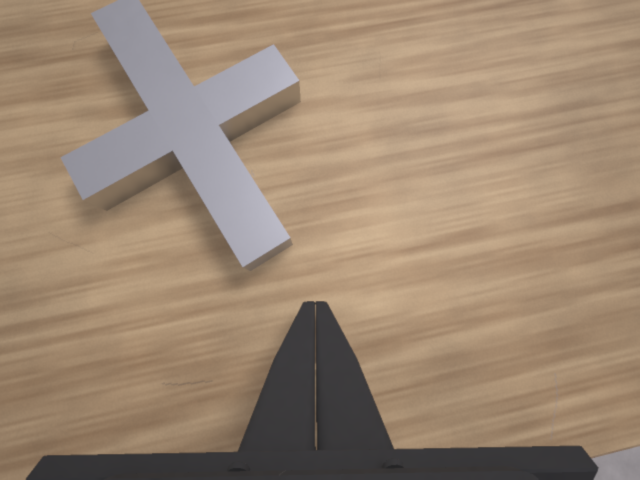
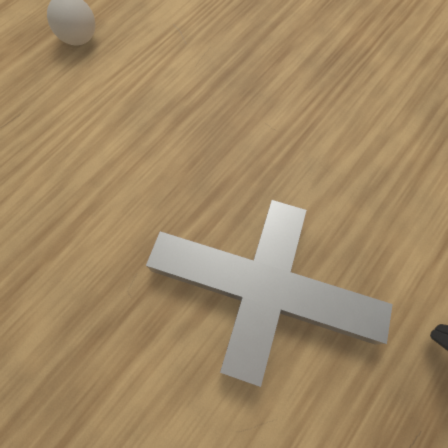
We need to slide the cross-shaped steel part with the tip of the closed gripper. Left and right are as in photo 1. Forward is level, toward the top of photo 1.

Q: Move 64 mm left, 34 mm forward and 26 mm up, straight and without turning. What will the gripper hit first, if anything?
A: Nothing
